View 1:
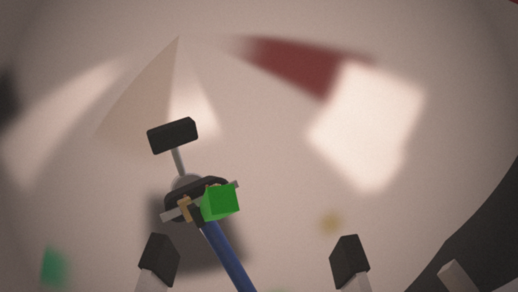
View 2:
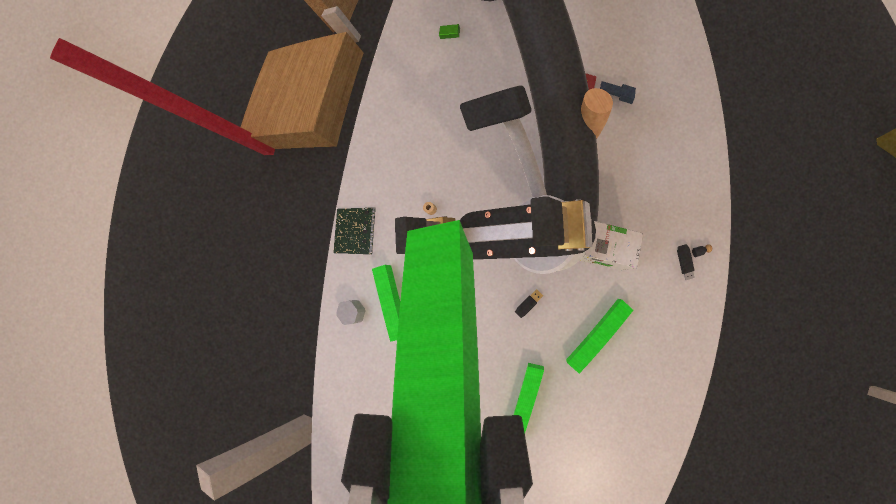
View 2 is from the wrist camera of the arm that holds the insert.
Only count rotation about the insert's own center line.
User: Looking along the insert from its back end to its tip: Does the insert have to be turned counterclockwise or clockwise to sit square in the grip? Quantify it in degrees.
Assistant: clockwise, 17°
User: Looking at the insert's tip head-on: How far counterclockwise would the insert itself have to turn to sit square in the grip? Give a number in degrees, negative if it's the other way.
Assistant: 17
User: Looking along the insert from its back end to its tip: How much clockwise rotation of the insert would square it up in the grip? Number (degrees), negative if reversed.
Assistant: 17
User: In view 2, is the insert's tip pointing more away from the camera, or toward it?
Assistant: away
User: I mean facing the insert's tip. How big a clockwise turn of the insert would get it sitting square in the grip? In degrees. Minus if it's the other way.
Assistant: -17
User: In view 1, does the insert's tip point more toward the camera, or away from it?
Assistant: toward
